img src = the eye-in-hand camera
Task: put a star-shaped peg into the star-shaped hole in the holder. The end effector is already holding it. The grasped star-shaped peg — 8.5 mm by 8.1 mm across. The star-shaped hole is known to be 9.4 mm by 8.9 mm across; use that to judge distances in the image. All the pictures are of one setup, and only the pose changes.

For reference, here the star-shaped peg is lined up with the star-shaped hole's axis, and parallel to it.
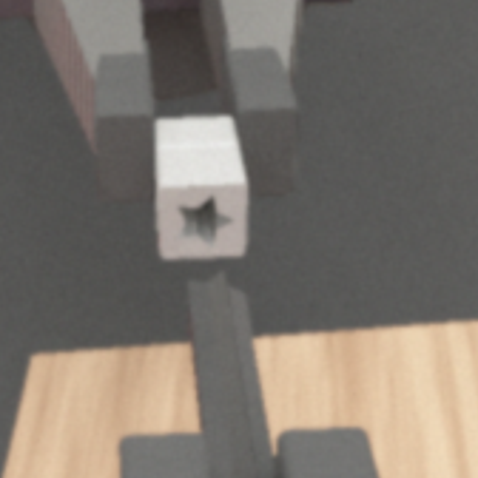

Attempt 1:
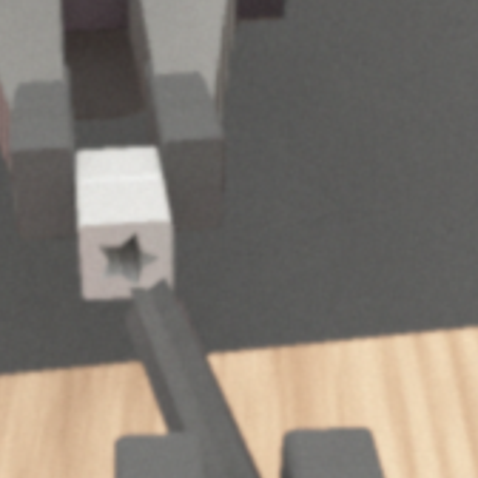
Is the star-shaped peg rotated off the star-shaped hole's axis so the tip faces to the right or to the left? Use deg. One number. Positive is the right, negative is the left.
-8
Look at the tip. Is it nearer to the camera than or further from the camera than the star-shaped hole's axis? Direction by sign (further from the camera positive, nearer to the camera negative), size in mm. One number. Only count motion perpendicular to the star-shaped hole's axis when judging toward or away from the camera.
1
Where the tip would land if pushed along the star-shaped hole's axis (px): (146, 265)

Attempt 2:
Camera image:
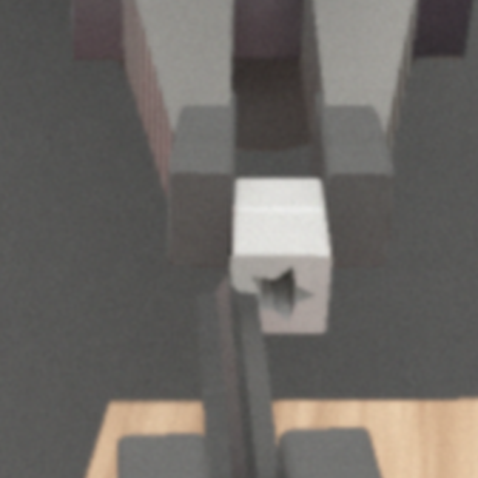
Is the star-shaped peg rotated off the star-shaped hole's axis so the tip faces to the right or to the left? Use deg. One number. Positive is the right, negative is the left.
-4
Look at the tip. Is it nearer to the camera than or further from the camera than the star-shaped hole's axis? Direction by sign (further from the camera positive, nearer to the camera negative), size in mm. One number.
1
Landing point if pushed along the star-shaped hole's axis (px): (226, 301)

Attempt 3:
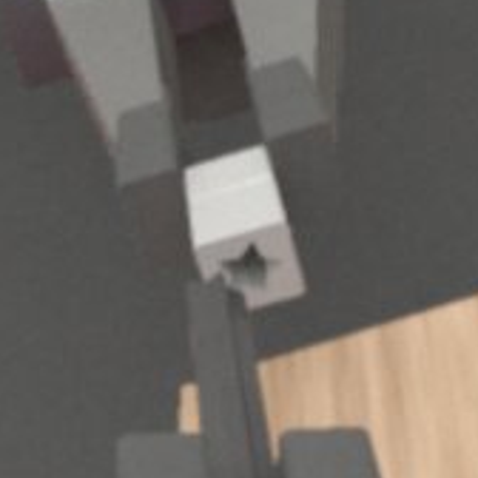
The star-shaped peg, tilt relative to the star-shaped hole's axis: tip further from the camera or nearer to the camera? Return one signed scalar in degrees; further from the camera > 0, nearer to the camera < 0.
0
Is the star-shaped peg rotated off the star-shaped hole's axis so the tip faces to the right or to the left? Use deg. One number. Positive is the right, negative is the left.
0
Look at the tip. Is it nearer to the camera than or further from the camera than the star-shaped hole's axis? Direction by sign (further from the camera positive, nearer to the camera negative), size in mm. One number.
0
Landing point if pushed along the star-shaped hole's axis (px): (210, 277)

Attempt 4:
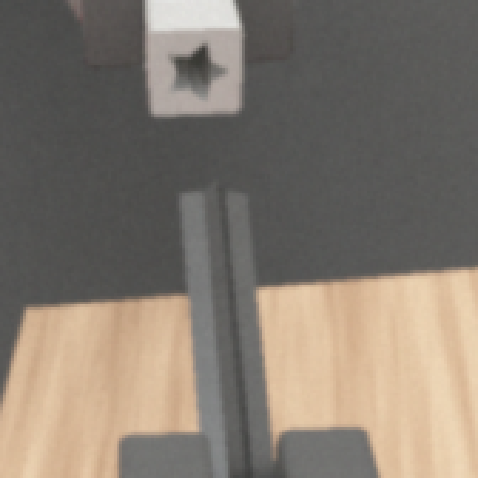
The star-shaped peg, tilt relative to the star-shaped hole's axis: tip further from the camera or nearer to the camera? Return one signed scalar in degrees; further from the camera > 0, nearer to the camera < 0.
-27
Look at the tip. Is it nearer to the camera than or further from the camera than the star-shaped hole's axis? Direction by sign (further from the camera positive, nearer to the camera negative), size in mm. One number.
5
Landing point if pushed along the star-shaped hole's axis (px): (196, 106)

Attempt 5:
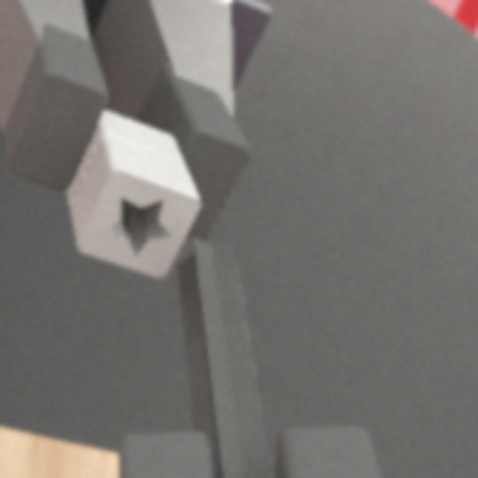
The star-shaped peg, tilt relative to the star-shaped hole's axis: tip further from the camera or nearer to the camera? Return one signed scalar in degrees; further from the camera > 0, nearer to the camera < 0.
-12
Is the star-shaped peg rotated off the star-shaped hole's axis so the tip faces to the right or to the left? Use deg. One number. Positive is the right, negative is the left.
9
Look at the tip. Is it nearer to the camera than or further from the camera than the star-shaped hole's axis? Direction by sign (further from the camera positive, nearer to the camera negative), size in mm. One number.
7
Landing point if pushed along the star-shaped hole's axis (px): (205, 249)

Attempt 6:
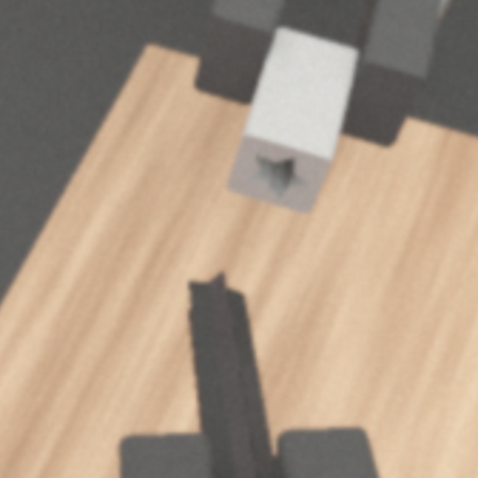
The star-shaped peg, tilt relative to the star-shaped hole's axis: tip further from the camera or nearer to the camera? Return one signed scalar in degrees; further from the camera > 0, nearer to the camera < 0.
22
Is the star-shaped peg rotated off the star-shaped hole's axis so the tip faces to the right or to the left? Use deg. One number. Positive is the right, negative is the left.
-14
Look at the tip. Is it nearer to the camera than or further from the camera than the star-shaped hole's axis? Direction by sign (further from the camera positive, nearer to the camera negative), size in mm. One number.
4
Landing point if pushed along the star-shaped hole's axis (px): (247, 183)

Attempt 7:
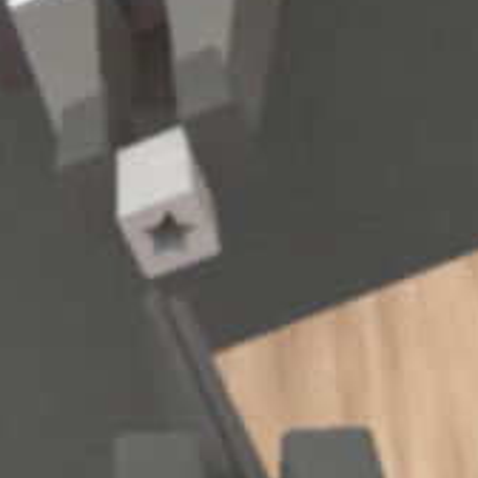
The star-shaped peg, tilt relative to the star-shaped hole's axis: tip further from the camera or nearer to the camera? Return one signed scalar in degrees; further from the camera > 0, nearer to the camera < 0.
2
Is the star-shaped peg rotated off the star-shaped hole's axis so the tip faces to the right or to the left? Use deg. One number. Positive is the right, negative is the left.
-11
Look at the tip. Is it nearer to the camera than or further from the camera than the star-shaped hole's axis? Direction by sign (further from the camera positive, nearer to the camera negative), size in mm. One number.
-6
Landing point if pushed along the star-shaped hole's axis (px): (148, 207)
